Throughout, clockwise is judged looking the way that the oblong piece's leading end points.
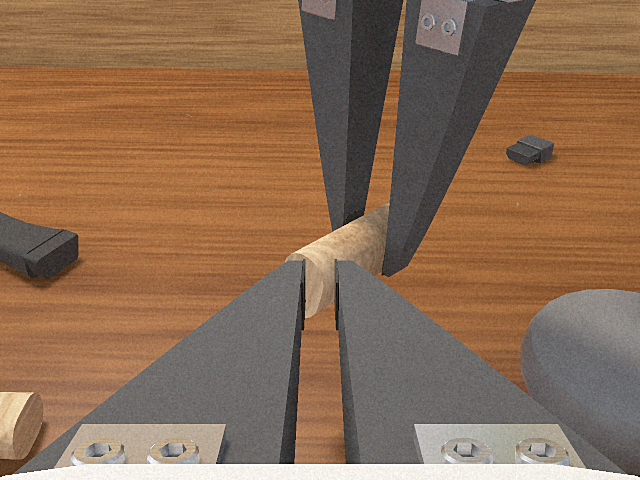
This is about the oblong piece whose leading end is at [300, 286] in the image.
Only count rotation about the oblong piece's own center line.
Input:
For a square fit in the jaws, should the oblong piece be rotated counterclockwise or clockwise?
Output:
Clockwise
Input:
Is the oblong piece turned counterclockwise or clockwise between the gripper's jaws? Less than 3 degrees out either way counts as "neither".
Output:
Counterclockwise
